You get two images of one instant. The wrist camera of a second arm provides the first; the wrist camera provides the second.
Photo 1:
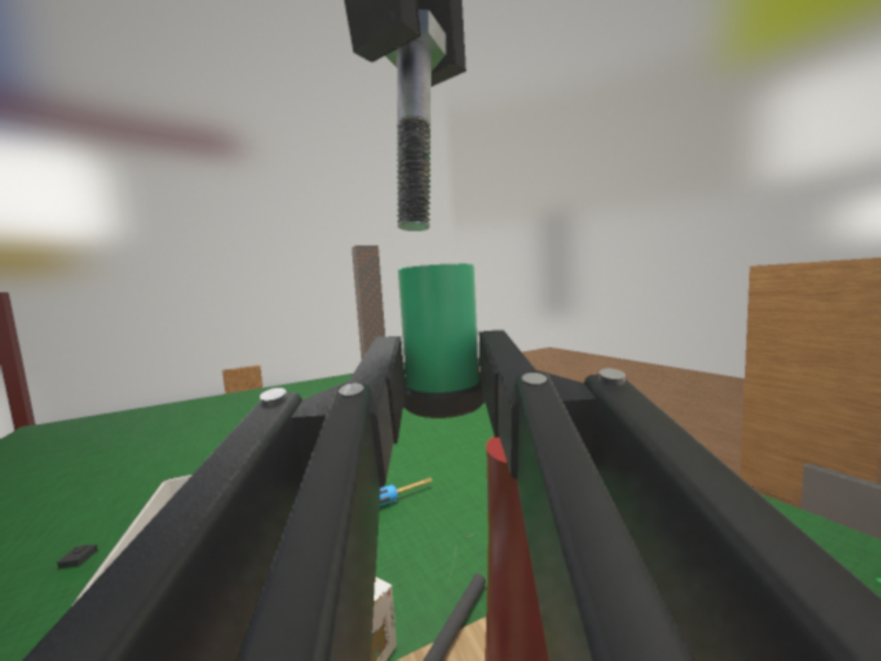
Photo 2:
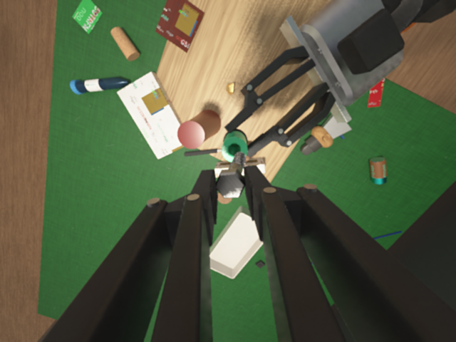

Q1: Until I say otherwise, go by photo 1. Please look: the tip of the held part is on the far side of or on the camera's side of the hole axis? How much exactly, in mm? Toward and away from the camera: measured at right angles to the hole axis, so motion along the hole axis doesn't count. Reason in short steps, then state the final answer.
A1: Photo 1: tip at [413, 227], hole at [435, 266]
Photo 2: tip at [240, 157], hole at [234, 150]
Let g be the gap along the axis, d the offset away from photo 1's camera, and s the offset to the right in photo 1
s ≈ -5.8 mm
In photo 1 it looks 11.5 mm out along the axis: 1.0 g - 0.05 d = 11.5
In photo 2 it looks 5.5 mm out along the axis: 0.24 g + 0.7 d - 0.68 s = 5.5
Solving: g = 11.4 mm, d = -1.7 mm
Answer: 1.7 mm to the camera's side
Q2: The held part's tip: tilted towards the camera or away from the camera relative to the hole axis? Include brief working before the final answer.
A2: Tip at [413, 227]
50 mm back along its center line: [414, 52]
If it were straight, that would be at [401, 41]
The difference has a component of 10.1 px away from the camera
At about 2.37 px/mm, that's 10.1 / 2.37 = 4.3 mm
Its back end leans asin(4.3 / 50) = 5° that way, so its tip points towards the camera
Answer: Towards
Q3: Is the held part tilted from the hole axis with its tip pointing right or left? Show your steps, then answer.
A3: Tip at [413, 227]
50 mm back along its center line: [414, 52]
If it were straight, that would be at [401, 41]
The difference has a component of 11.7 px right
At about 3.55 px/mm, that's 11.7 / 3.55 = 3.3 mm
Its back end leans asin(3.3 / 50) = 4° that way, so its tip points left
Answer: Left
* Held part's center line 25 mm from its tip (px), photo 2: [236, 167]
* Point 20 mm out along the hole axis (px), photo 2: [233, 156]
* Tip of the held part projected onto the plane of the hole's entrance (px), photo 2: [240, 153]
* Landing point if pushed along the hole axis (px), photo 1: [416, 267]
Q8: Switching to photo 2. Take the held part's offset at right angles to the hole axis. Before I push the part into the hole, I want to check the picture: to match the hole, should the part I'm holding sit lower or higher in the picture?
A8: higher
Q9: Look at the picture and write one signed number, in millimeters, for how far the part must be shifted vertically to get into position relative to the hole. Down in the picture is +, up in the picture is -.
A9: -3.3 mm
